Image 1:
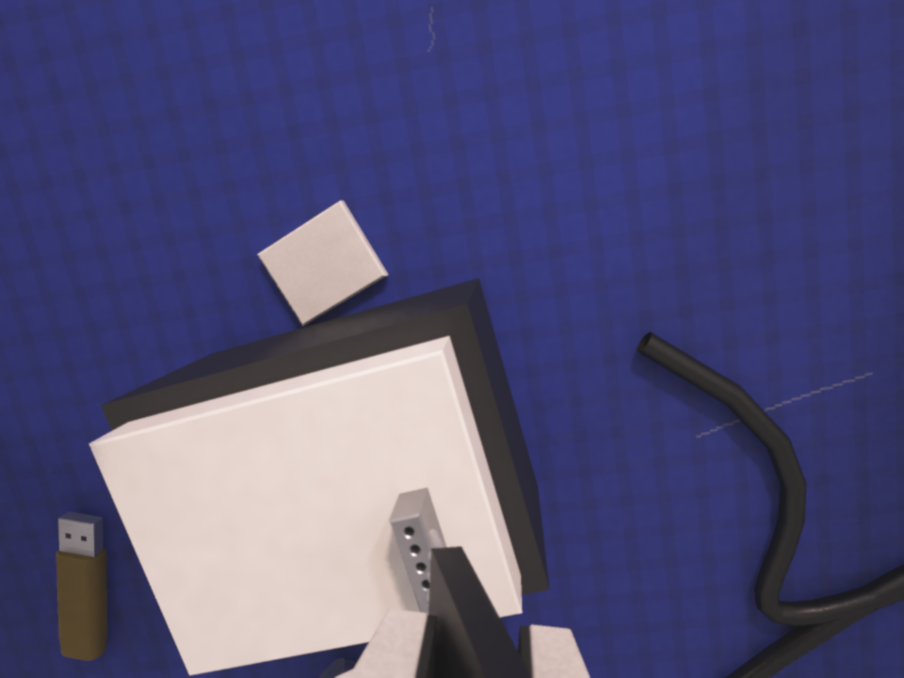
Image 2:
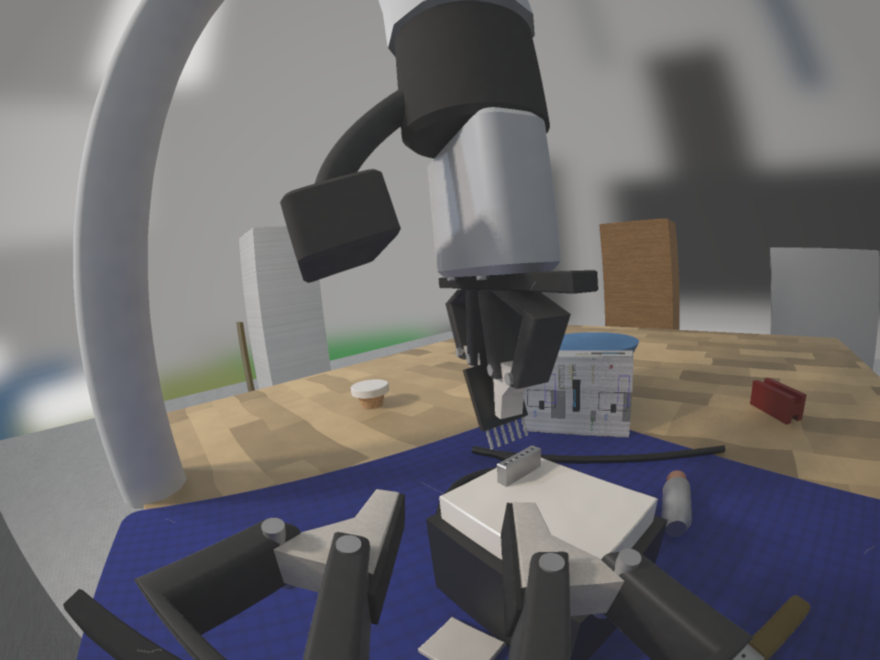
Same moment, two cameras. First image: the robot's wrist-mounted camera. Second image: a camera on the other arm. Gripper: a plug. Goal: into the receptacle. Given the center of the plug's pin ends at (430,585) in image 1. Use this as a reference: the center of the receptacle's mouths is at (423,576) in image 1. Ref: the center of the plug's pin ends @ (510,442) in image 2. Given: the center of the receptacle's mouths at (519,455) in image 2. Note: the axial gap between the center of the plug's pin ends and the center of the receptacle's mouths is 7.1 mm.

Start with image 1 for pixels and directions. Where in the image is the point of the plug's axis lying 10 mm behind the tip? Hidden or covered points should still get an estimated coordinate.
(444,622)

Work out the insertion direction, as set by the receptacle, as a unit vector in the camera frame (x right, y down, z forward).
[0.09, -0.21, 0.97]

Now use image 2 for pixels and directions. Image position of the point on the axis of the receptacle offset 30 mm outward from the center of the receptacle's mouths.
(518,393)

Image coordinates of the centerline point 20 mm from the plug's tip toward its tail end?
(497,399)

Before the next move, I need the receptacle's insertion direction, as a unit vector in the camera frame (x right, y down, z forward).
[0.09, 0.98, 0.15]

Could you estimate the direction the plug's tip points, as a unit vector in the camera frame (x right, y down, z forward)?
[0.28, 0.95, -0.14]

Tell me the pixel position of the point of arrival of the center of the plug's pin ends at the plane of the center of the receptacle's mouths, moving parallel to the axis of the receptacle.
(510,456)

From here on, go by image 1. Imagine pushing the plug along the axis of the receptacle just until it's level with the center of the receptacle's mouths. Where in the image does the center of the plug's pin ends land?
(436,559)

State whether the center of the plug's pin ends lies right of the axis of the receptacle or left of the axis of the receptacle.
right

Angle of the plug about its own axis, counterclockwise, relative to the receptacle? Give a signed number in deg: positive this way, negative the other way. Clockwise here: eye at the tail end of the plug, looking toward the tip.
-19

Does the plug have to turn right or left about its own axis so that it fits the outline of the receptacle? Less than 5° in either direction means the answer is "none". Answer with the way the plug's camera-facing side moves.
left

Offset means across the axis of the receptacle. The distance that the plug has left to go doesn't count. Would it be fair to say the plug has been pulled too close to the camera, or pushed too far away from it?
pulled

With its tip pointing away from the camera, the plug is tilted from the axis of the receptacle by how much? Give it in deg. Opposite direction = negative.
+9

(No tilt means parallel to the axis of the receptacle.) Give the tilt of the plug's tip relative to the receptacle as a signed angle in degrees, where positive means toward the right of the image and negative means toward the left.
-18°

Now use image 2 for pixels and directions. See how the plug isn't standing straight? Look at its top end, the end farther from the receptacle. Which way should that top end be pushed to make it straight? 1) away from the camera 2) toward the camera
2

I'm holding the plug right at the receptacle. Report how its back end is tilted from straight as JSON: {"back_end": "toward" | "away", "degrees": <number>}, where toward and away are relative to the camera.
{"back_end": "away", "degrees": 14}
